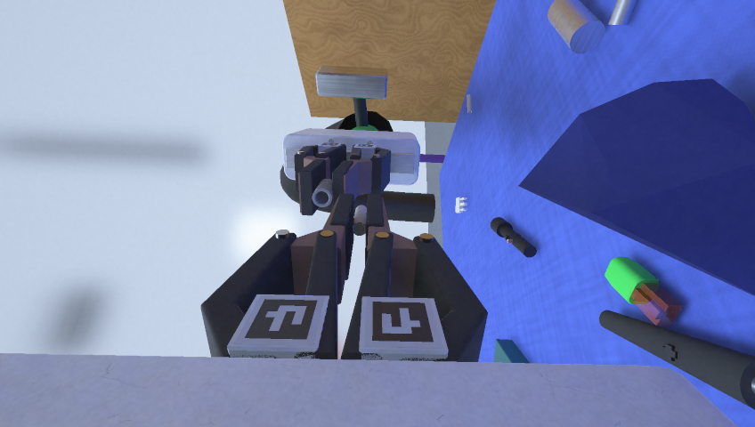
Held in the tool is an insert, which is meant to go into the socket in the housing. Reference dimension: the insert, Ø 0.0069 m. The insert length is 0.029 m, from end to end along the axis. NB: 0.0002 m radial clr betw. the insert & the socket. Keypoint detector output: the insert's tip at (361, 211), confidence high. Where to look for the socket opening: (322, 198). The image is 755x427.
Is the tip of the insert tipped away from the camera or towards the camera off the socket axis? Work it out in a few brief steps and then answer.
If it were straight, the insert would be seen about 20° from end-on
It's seen about 18° from end-on
Its tail end leans 20 - 18 = 2° towards the camera, so its tip points away from the camera
So: away
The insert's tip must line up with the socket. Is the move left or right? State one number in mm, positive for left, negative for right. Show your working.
Tip at (361, 211), socket at (322, 198)
Gap along the axis ≈ 0.7 mm
Pushed straight in, it lands at (361, 210)
Its miss has a component of 41.5 px right
Scale that way ≈ 1.81 px/mm
Offset = 41.5 / 1.81 = 22.9 mm
So: +22.9
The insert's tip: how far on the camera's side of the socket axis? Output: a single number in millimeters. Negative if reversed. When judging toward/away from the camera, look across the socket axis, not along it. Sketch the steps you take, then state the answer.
Tip at (361, 211), socket at (322, 198)
Gap along the axis ≈ 0.7 mm
Pushed straight in, it lands at (361, 210)
Its miss has a component of 0.1 px away from the camera
Scale that way ≈ 1.69 px/mm
Offset = 0.1 / 1.69 = 0.1 mm
So: -0.1
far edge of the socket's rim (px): (320, 204)
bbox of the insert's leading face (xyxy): [355, 205, 367, 216]
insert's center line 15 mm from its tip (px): (360, 219)
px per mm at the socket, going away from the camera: 1.7
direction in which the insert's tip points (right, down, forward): [-0.01, -0.31, 0.95]
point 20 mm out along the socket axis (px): (315, 210)
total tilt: 2°
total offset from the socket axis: 22.9 mm
